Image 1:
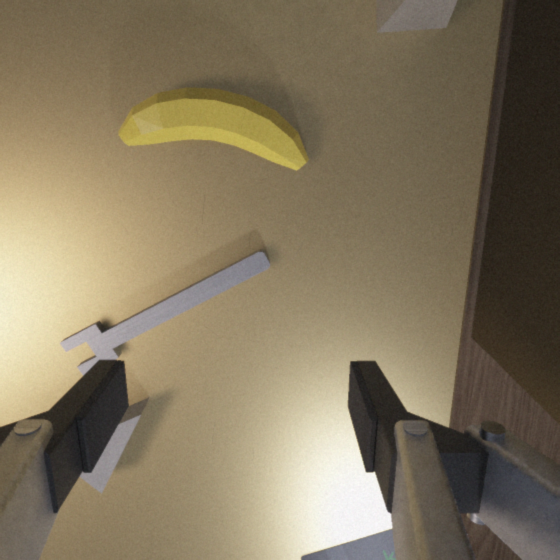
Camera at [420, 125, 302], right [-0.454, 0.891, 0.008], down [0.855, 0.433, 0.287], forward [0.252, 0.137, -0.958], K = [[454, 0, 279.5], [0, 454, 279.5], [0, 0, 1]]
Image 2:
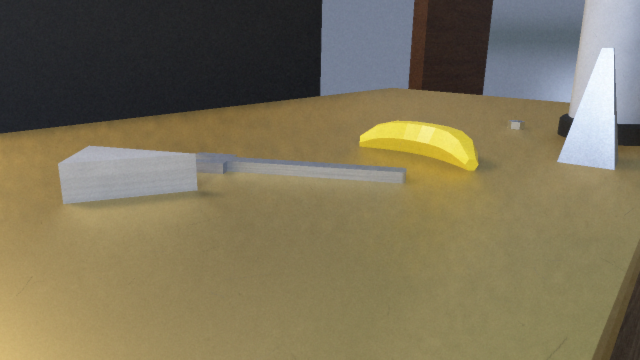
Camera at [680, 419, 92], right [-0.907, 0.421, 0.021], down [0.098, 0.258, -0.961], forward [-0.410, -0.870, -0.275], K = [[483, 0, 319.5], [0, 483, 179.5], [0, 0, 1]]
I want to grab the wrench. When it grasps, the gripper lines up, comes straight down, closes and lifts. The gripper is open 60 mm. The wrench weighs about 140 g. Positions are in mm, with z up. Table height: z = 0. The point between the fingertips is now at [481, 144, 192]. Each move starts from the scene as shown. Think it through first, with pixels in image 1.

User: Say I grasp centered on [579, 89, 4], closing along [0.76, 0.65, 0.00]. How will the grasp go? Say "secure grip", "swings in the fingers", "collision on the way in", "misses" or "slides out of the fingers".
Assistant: Open fingertips: [115, 289] and [143, 366]
Their height above the table: 4 mm
Way in: clear.
The fingers overlap it by 4 mm from their tips.
Width at the pads: 16 mm
Once gripped, the pads press on it head-on.
Weight: about 140 g
Center of mass: [158, 313], 24 mm horizontally from the middle of where it's gripped
The pads can hold that.
Answer: secure grip

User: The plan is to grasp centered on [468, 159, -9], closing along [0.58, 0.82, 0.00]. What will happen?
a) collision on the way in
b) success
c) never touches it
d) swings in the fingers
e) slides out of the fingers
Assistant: Open fingertips: [267, 192] and [307, 267]
Their height above the table: -9 mm
Way in: a finger hits the table at [301, 277].
Answer: a

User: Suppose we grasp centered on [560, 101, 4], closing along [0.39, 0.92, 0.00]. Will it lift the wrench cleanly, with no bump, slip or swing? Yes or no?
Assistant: Open fingertips: [124, 282] and [185, 343]
Their height above the table: 4 mm
Way in: clear.
The fingers overlap it by 3 mm from their tips.
Width at the pads: 15 mm
Once gripped, the pads press on it head-on.
Weight: about 140 g
Center of mass: [158, 313], 1 mm horizontally from the middle of where it's gripped
The pads can hold that.
Answer: Yes

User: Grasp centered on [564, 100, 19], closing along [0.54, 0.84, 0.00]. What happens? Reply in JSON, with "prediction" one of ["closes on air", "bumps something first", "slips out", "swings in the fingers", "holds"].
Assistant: Open fingertips: [119, 288] and [171, 360]
Their height above the table: 19 mm
Way in: clear.
Between the pads: nothing. They close 11 mm short of it.
Answer: {"prediction": "closes on air"}

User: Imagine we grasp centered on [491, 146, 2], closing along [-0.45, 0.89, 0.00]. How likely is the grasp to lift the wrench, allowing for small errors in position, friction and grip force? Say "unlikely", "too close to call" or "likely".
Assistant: Open fingertips: [212, 254] and [301, 255]
Their height above the table: 2 mm
Way in: clear.
The fingers overlap it by 6 mm from their tips.
They only catch its edge, so the first finger pushes it aside.
Answer: unlikely

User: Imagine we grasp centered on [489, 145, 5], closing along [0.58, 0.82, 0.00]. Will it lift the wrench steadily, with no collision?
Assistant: Open fingertips: [235, 213] and [277, 290]
Their height above the table: 5 mm
Way in: clear.
The fingers overlap it by 3 mm from their tips.
Width at the pads: 12 mm
Once gripped, the pads press on it head-on.
Weight: about 140 g
Center of mass: [158, 313], 81 mm horizontally from the middle of where it's gripped
The pads can hold that.
Answer: Yes.

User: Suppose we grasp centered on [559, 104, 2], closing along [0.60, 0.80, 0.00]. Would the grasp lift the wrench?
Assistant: Open fingertips: [137, 276] and [180, 348]
Their height above the table: 2 mm
Way in: clear.
The fingers overlap it by 5 mm from their tips.
Width at the pads: 12 mm
Once gripped, the pads press on it head-on.
Weight: about 140 g
Center of mass: [158, 313], 0 mm horizontally from the middle of where it's gripped
The pads can hold that.
Answer: Yes

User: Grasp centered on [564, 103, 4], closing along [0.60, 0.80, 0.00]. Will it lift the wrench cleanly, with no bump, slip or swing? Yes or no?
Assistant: Open fingertips: [132, 282] and [176, 353]
Their height above the table: 4 mm
Way in: clear.
The fingers overlap it by 4 mm from their tips.
Width at the pads: 12 mm
Once gripped, the pads press on it head-on.
Weight: about 140 g
Center of mass: [158, 313], 4 mm horizontally from the middle of where it's gripped
The pads can hold that.
Answer: Yes
